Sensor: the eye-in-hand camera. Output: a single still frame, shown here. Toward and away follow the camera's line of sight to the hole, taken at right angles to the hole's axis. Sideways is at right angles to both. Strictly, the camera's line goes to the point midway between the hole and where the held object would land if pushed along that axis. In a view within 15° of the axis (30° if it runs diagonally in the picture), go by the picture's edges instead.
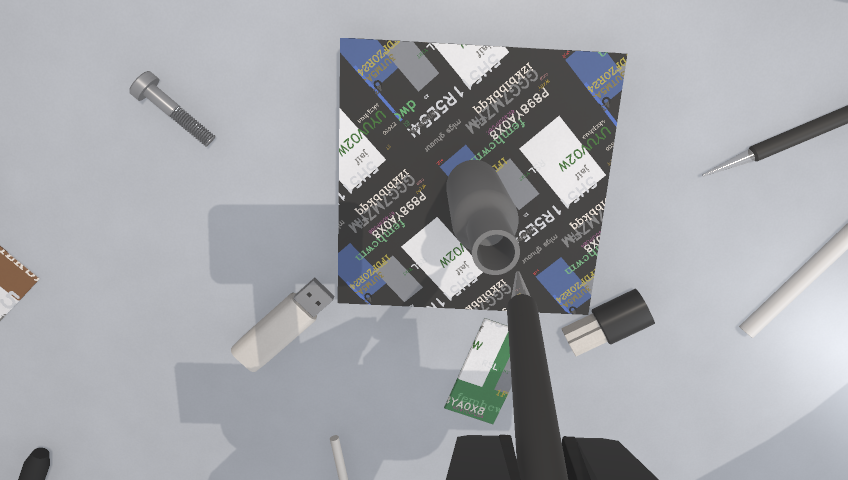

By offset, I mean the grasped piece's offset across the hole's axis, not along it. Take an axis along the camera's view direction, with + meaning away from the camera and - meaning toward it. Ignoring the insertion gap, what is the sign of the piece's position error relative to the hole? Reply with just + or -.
+
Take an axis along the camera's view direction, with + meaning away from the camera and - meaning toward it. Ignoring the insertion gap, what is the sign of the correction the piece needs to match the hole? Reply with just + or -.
-
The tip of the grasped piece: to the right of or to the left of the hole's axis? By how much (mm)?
3.4 mm right
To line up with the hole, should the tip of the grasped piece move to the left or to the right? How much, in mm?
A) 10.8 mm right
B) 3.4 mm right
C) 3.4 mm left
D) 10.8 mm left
C
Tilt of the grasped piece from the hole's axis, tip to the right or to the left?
right
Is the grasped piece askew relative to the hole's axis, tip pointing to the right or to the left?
right
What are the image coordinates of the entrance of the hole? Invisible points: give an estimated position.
(495, 252)
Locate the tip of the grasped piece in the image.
(517, 273)
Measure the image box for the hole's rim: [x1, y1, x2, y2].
[477, 234, 514, 270]
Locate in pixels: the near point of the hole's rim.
(489, 235)
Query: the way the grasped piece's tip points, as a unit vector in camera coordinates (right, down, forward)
[0.10, -0.32, 0.94]
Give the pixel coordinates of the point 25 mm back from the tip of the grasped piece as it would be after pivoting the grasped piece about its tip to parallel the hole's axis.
(535, 316)
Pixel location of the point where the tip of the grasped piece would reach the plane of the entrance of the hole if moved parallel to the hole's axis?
(514, 263)
